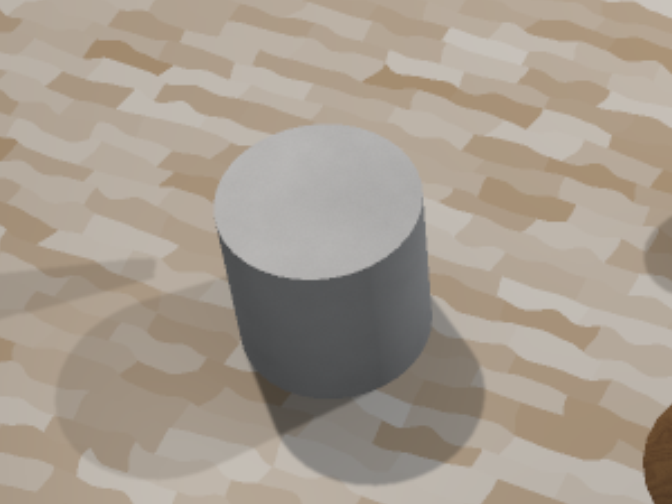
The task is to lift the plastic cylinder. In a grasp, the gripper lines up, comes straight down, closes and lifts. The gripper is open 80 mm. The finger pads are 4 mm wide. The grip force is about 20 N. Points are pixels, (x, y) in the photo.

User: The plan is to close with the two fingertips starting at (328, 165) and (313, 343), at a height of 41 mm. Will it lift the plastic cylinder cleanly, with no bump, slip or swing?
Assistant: Yes.
